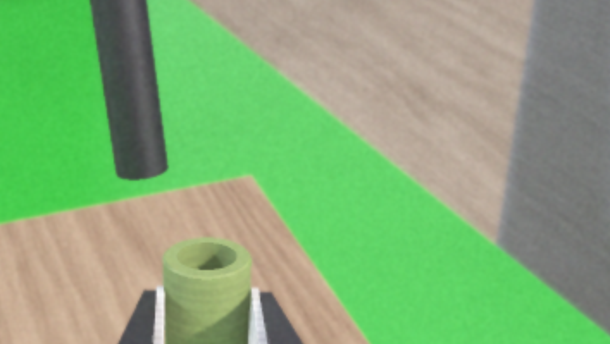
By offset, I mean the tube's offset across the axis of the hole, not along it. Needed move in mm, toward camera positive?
-6.9 mm
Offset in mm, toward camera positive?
6.9 mm
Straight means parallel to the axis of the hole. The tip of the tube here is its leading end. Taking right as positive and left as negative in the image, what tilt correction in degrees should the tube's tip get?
-6°
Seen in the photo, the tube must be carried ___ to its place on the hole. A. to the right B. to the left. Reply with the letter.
A
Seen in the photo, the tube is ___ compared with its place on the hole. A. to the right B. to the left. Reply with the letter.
B
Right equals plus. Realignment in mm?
10.2 mm
